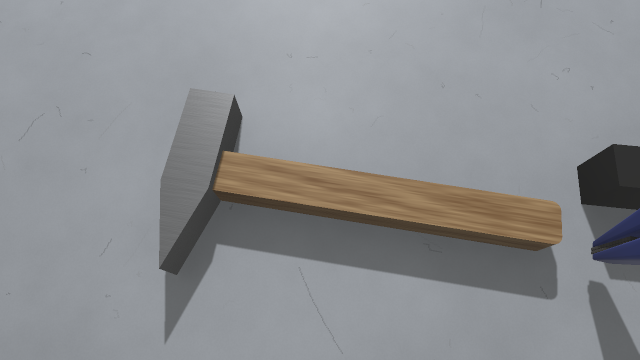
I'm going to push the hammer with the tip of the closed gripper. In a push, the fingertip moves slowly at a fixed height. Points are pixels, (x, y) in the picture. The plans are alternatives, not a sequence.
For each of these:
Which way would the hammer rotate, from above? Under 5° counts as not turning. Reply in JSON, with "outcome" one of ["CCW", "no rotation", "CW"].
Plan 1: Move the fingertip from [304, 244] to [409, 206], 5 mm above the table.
{"outcome": "CCW"}
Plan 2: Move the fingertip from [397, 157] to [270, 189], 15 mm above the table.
{"outcome": "CW"}
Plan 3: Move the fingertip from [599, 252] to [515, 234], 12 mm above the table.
{"outcome": "no rotation"}
